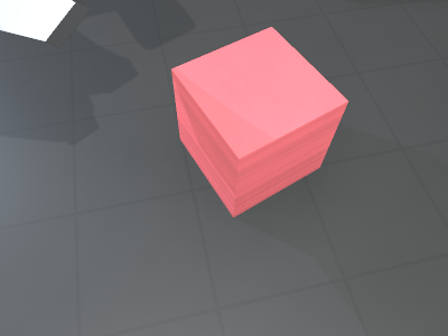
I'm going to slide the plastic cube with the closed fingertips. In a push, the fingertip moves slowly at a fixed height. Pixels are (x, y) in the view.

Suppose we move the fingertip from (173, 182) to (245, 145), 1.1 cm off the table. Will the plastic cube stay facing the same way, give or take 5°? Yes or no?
Yes

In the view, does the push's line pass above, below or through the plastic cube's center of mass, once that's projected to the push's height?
Through it

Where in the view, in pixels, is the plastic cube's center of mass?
(252, 122)

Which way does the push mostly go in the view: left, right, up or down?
right
